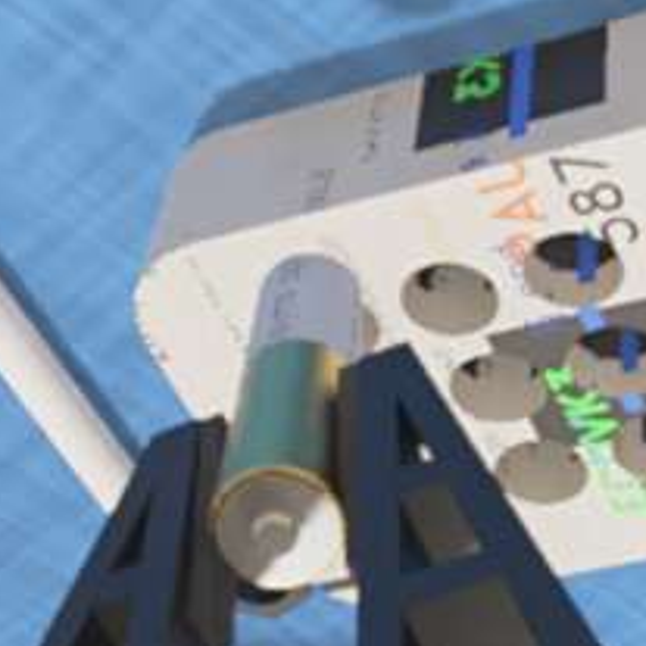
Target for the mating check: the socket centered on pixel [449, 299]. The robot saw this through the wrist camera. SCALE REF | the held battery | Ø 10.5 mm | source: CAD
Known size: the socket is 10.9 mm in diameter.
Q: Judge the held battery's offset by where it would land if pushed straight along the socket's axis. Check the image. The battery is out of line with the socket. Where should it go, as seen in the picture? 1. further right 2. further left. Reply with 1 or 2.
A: 1
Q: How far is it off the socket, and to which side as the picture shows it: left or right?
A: 14.0 mm to the left
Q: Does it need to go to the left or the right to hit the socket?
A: right
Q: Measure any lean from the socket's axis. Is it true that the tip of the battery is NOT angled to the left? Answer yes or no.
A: no
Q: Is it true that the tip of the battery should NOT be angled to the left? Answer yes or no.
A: yes
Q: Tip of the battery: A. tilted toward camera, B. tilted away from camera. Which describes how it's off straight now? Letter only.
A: B
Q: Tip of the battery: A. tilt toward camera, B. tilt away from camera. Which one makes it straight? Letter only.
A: A
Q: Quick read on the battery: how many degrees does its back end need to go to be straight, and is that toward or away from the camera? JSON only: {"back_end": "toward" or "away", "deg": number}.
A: {"back_end": "away", "deg": 20}
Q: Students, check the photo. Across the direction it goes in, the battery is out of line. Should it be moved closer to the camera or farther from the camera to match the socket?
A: Farther
